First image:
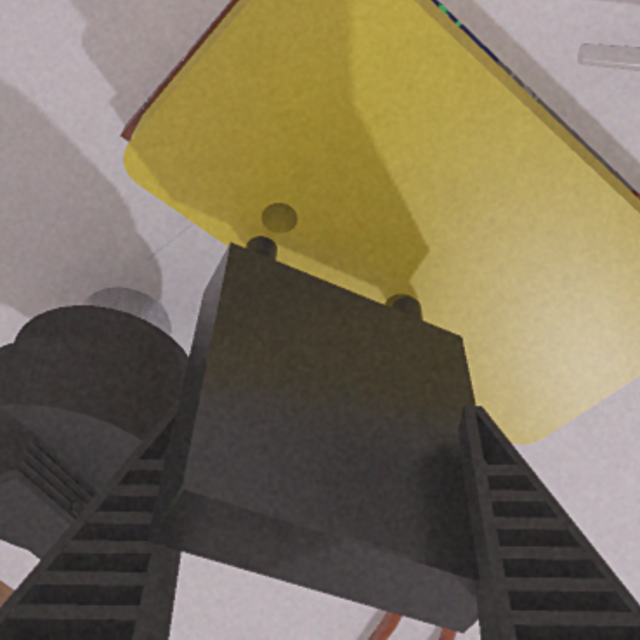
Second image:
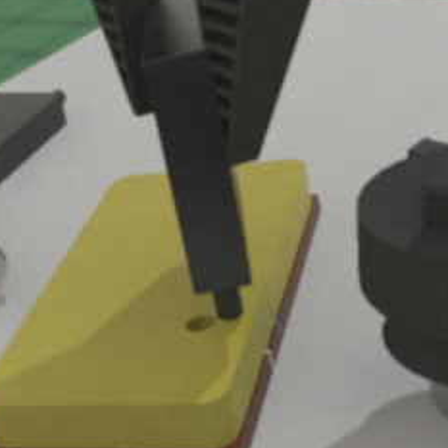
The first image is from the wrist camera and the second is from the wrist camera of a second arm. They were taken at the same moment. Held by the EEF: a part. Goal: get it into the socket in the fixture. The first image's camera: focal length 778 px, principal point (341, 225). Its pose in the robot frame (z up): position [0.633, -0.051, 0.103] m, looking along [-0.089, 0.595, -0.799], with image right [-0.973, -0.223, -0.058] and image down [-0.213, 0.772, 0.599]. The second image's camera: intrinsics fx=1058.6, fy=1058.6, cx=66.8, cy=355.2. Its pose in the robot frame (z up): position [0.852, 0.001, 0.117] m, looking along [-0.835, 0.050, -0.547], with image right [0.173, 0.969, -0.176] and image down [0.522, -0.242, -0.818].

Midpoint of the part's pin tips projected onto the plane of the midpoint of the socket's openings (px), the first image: (335, 275)
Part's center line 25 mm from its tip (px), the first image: (335, 356)

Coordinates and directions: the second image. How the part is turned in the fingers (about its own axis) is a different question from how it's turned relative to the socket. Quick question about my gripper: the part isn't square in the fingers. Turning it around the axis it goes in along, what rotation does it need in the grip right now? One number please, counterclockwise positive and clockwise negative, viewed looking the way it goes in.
26°

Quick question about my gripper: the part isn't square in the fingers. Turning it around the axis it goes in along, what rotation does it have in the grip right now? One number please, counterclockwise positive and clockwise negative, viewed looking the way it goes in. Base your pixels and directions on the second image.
-26°

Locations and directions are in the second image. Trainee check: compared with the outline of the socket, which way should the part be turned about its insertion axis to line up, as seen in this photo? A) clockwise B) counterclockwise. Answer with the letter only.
A

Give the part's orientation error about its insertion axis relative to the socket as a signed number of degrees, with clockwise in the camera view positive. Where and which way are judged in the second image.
-15°
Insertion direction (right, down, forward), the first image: [0.00, -0.55, 0.84]

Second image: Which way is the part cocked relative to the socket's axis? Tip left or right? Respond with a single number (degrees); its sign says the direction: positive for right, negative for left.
0

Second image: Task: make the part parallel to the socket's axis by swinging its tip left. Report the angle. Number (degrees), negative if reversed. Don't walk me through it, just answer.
0
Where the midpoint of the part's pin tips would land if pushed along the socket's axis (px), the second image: (228, 283)

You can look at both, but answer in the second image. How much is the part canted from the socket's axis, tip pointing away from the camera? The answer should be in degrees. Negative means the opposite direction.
0
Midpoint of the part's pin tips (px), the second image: (227, 280)
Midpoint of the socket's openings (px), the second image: (215, 286)
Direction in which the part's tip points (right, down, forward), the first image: [-0.01, -0.55, 0.83]
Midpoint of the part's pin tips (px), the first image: (335, 278)
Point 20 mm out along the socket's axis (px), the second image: (201, 219)
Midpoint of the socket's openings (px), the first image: (342, 264)
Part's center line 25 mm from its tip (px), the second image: (210, 195)

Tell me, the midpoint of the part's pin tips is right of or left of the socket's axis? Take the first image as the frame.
Left
